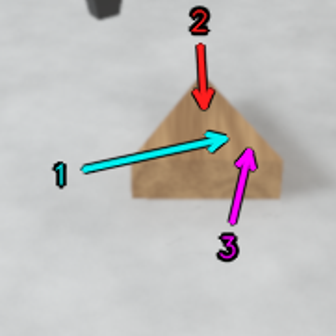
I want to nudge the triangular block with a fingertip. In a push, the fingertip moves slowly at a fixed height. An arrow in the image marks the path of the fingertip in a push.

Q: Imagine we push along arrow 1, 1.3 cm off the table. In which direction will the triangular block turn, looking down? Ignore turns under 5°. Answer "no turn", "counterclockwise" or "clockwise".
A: counterclockwise
